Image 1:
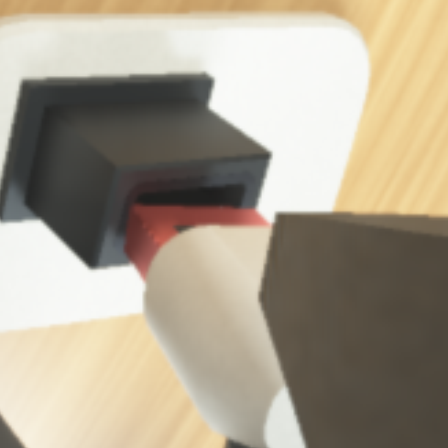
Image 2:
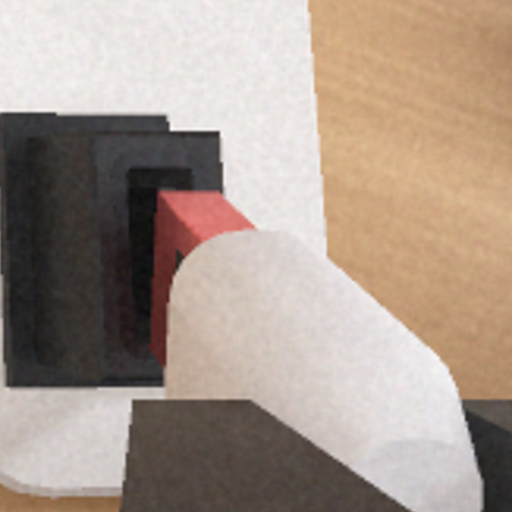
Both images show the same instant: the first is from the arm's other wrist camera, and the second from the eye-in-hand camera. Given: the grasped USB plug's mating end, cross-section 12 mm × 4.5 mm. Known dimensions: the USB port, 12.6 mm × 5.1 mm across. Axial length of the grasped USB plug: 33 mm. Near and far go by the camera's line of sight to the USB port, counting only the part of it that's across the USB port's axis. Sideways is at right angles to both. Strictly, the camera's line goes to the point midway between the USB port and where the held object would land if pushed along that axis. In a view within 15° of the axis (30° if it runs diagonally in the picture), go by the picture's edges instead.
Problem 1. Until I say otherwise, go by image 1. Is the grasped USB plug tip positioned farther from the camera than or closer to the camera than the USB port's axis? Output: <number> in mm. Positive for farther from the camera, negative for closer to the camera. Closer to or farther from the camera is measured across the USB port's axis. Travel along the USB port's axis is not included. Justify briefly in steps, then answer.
Image 1: leading end at (190, 230), USB port at (187, 213)
Image 2: leading end at (184, 271), USB port at (163, 254)
Let g be the gap along the axis, d the offset away from image 1's camera, and s the offset downward in image 1
s ≈ 0.9 mm
In image 1 it looks 1.2 mm out along the axis: 0.74 g + 0.68 d = 1.2
In image 2 it looks 1.1 mm across the axis (down is positive): -0.86 d + 0.5 s = 1.1
Solving: g = 2.3 mm, d = -0.8 mm
Answer: -0.8
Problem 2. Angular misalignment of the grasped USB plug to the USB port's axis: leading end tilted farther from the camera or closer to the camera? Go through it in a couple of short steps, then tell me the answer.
Leading end at (190, 230)
10 mm back along its center line: (226, 275)
If it were straight, that would be at (258, 287)
The difference has a component of 25.7 px closer to the camera
At about 7.47 px/mm, that's 25.7 / 7.47 = 3.4 mm
Its back end leans asin(3.4 / 10) = 20° that way, so its leading end points farther from the camera
Answer: Farther
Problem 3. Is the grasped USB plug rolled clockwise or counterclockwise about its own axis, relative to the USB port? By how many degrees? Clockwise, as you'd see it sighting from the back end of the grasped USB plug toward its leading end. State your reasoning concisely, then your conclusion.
Across its leading end, its midline runs from (126, 228) to (253, 231)
Matched to the USB port, that would run from (126, 226) to (253, 233)
So it's rolled about 1° counterclockwise
Answer: Counterclockwise, 1°
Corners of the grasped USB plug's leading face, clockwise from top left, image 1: (130, 204), (257, 207), (248, 254), (122, 252)
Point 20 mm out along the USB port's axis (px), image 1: (326, 330)
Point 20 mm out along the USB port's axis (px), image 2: (313, 267)
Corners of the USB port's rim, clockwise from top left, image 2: (125, 166), (191, 166), (202, 343), (134, 344)
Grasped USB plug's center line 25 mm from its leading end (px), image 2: (335, 448)
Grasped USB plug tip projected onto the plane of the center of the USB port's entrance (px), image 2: (169, 269)
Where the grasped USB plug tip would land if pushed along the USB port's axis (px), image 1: (176, 217)
